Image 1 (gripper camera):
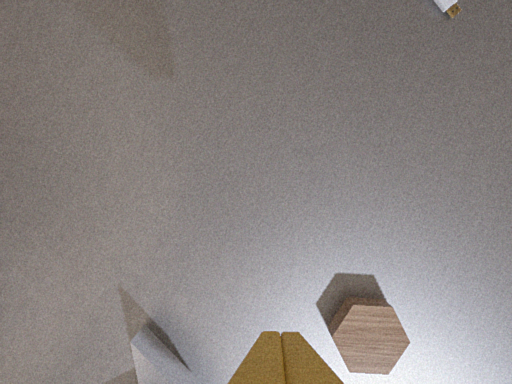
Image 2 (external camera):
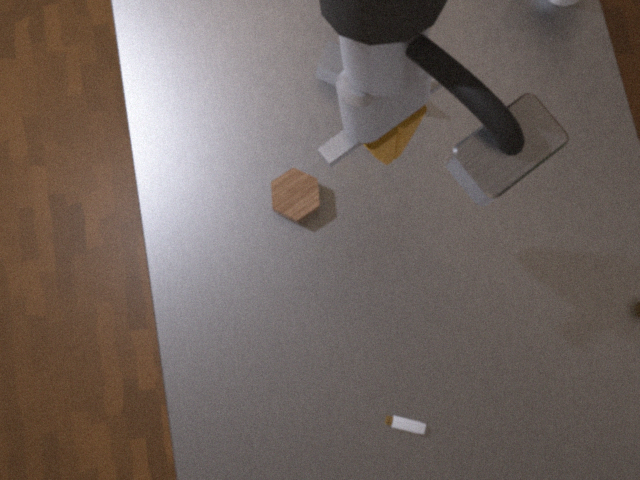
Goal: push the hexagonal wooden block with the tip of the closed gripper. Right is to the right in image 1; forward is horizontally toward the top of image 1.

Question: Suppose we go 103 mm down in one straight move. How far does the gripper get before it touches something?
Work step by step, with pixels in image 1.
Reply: Path of the gripper's tip: (280, 348) to (270, 277)
Height above the table: 118 mm to 14 mm
Nothing is in the way.
Answer: All the way
